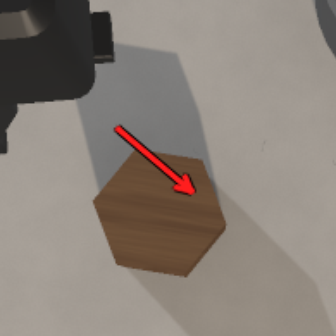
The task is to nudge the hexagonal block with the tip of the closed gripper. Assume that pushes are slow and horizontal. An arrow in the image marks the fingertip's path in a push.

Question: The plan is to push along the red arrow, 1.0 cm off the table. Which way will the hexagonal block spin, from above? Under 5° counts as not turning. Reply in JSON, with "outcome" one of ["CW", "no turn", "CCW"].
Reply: {"outcome": "CW"}
